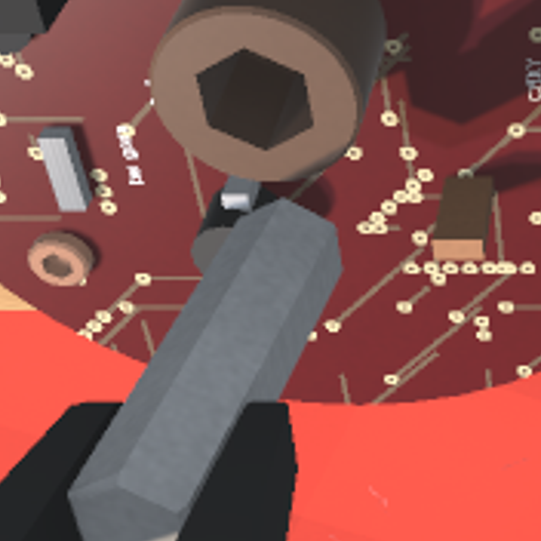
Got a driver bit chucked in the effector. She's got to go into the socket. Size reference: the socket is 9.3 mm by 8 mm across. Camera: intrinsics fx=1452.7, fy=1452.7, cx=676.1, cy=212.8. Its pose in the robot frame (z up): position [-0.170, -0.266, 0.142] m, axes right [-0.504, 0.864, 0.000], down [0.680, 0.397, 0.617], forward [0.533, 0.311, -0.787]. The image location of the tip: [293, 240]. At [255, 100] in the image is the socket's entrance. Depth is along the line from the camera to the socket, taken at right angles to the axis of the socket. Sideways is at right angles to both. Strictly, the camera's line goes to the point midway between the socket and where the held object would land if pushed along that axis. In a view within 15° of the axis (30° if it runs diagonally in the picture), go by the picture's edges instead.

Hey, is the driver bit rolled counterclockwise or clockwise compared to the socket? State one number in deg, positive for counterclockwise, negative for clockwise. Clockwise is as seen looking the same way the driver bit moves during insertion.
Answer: 0

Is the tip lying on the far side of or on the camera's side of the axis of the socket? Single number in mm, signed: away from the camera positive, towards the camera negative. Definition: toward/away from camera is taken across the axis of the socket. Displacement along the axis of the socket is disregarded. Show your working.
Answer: Tip at [293, 240], socket at [255, 100]
Gap along the axis ≈ 3.0 mm
Pushed straight in, it lands at [301, 216]
Its miss has a component of 93.6 px away from the camera
Scale that way ≈ 10.16 px/mm
Offset = 93.6 / 10.16 = 9.2 mm
Answer: 9.2

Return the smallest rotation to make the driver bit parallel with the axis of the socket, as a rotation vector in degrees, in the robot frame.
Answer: [-7, 0, 0]

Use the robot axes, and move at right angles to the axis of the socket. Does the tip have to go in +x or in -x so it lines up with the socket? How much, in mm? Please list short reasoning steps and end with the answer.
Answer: Move right ≈ -6.1 mm, along [-0.09, 1.00, 0.00]
Move away from the camera ≈ -9.2 mm, along [1.00, 0.09, 0.00]
x: -6.1 × -0.09 + -9.2 × 1.0 = -8.7 mm
Answer: -x, 8.7 mm

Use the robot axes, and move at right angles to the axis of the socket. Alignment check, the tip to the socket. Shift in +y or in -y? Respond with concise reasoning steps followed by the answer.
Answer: Move right ≈ -6.1 mm, along [-0.09, 1.00, 0.00]
Move away from the camera ≈ -9.2 mm, along [1.00, 0.09, 0.00]
y: -6.1 × 1.0 + -9.2 × 0.09 = -6.9 mm
Answer: -y

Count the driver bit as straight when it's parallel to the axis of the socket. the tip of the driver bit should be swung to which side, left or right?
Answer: left

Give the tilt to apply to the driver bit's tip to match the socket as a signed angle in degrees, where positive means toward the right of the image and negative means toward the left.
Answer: -7°

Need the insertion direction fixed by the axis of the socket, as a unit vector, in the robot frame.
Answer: [0.00, 0.00, -1.00]

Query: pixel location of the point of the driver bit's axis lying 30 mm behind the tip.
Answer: [133, 526]

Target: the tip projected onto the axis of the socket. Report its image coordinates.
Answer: [246, 124]

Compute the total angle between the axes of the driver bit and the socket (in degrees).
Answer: 7°
